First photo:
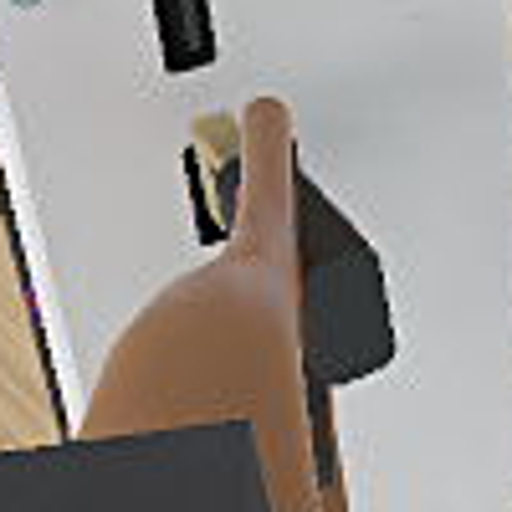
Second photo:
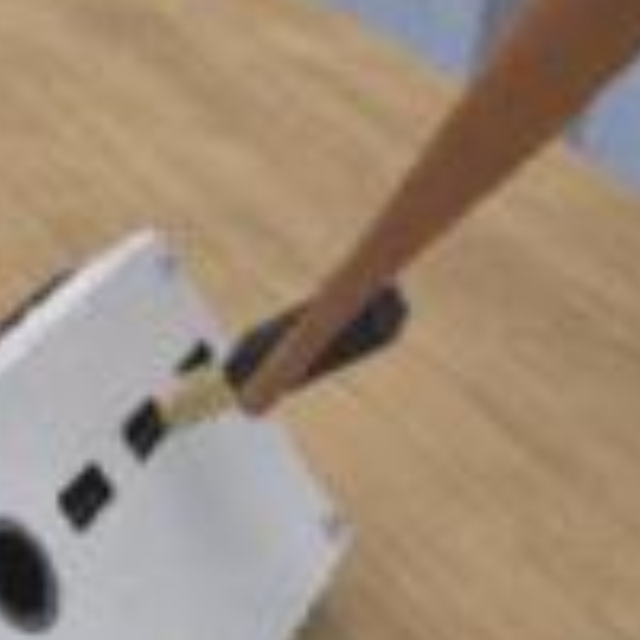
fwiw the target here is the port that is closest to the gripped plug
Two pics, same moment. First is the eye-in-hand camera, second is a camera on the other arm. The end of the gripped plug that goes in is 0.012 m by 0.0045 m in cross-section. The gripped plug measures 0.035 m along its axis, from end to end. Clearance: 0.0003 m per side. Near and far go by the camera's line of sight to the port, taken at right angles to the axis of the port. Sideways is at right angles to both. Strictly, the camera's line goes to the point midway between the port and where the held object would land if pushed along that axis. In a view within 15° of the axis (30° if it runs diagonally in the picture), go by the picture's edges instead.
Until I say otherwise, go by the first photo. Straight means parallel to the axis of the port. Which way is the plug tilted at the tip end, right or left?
Left
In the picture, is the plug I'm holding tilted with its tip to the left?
Yes
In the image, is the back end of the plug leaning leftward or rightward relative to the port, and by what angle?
Rightward, 3°
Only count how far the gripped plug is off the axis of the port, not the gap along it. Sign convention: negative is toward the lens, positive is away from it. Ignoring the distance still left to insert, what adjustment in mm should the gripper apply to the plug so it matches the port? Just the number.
5.1
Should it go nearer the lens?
No
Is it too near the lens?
Yes
